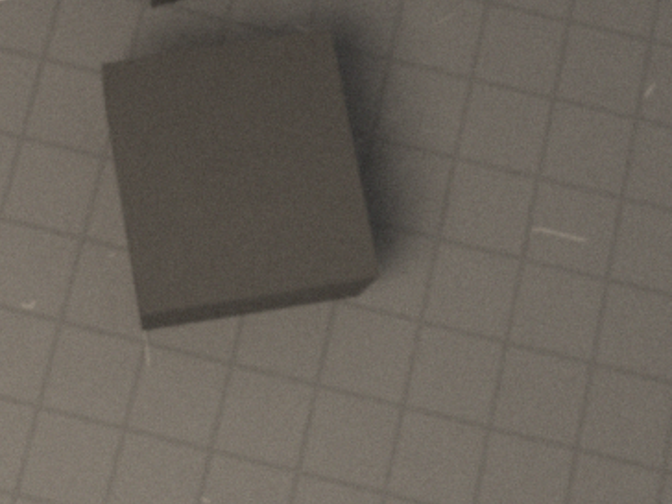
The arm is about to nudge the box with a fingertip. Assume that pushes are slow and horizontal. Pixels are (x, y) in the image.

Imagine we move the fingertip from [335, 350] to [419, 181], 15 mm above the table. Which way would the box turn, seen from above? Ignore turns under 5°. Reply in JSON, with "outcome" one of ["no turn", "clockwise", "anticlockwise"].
{"outcome": "anticlockwise"}
